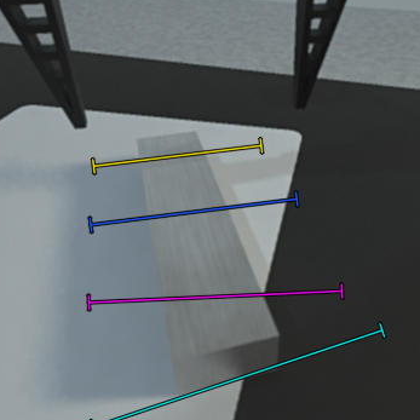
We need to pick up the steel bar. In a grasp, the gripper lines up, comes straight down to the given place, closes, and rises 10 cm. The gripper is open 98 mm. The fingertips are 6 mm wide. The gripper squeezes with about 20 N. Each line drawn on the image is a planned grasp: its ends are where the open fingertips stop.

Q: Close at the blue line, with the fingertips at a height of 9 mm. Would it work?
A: Yes.
